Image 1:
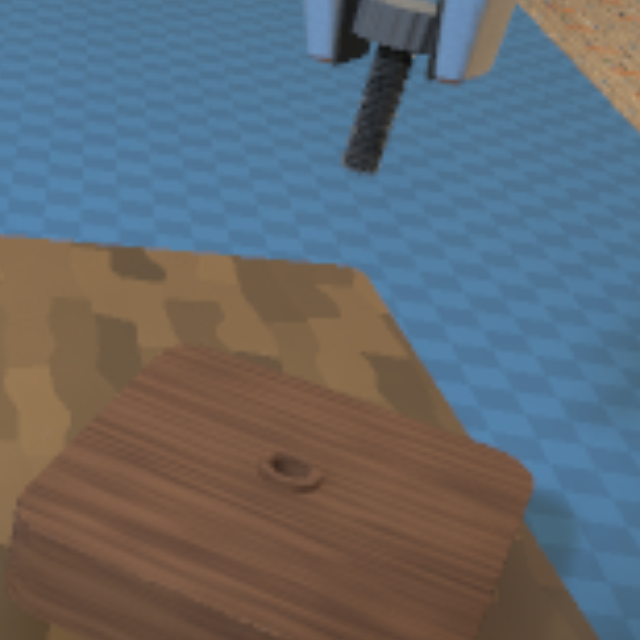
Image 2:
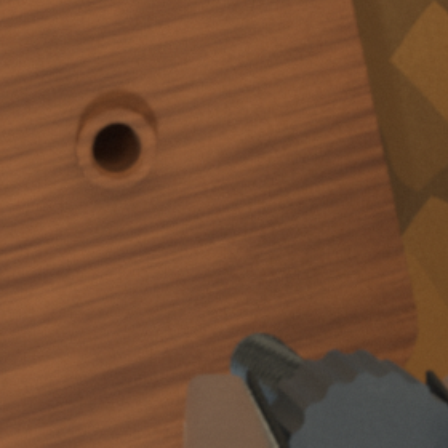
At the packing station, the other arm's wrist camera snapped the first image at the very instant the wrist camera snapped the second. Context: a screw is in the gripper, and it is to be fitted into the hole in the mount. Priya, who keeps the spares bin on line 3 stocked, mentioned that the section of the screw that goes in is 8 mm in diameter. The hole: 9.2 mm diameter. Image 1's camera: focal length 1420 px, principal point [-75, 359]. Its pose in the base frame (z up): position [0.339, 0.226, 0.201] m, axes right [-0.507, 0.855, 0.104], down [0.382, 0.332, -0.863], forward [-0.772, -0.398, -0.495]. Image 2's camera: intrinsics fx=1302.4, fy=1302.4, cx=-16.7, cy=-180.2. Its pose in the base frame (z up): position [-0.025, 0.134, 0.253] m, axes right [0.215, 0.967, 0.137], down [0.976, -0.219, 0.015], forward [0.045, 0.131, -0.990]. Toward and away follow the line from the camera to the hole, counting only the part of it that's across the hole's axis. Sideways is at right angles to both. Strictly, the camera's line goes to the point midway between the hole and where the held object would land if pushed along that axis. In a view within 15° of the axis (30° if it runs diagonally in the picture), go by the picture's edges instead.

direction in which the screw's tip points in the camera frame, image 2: [-0.14, 0.10, 0.99]
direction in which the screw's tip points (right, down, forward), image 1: [-0.18, 0.89, 0.42]
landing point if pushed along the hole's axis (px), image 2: [114, 185]
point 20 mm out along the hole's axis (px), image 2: [146, 181]
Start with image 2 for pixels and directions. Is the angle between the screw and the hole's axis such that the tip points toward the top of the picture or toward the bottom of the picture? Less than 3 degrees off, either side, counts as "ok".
down
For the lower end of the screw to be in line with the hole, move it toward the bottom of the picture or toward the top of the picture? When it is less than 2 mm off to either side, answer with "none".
up
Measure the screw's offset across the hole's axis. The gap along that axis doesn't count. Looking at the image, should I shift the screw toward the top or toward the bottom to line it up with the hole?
Shift it toward the top of the image.
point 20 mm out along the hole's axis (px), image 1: [312, 391]
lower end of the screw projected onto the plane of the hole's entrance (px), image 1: [275, 474]
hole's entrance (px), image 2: [118, 149]
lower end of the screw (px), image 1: [358, 168]
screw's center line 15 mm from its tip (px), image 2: [305, 406]
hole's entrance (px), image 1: [291, 465]
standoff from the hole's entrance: 75.5 mm
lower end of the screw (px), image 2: [259, 364]
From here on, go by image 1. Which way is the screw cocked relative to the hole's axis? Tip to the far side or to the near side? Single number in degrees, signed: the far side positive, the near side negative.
-6
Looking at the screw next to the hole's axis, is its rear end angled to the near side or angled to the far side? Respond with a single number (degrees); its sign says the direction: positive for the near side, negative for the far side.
-6
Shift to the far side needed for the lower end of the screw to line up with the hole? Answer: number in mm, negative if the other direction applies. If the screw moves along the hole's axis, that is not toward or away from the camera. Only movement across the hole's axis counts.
5.8
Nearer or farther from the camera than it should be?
nearer
